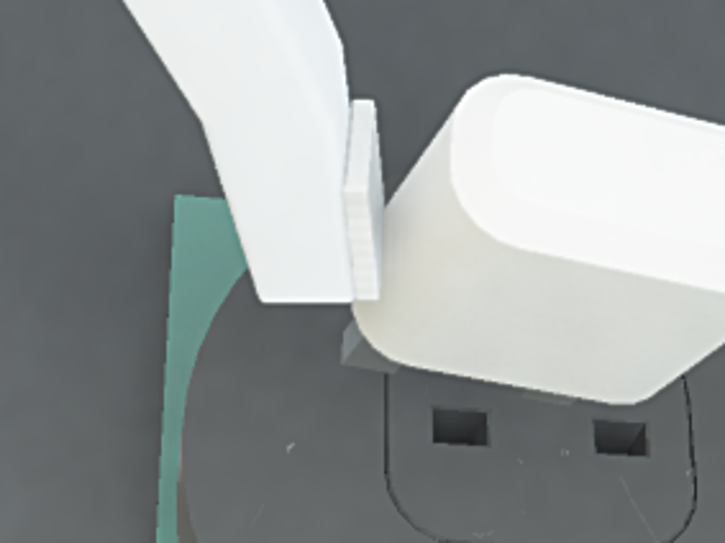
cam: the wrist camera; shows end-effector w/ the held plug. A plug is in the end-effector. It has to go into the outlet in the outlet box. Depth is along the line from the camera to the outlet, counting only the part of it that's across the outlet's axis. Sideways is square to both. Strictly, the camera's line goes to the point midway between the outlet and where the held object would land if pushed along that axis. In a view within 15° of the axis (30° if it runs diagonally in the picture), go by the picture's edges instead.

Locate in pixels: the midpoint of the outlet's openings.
(542, 431)
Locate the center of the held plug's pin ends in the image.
(457, 371)
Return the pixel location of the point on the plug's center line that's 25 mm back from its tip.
(537, 292)
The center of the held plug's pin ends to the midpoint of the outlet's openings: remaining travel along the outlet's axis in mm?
24.0 mm
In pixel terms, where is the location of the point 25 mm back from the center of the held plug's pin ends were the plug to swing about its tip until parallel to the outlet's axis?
(501, 260)
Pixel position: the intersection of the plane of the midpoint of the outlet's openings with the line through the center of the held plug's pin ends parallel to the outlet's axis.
(423, 456)
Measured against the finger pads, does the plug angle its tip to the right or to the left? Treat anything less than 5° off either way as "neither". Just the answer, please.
left
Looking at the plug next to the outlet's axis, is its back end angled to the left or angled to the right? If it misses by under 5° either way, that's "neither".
right
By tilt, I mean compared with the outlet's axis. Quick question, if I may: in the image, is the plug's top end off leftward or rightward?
It is off 11° rightward.
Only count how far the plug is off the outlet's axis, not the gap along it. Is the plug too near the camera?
Yes
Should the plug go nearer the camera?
No
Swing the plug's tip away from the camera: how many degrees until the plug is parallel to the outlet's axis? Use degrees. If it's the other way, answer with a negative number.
-3
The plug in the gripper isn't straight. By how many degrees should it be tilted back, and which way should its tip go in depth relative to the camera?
3°, tip toward the camera
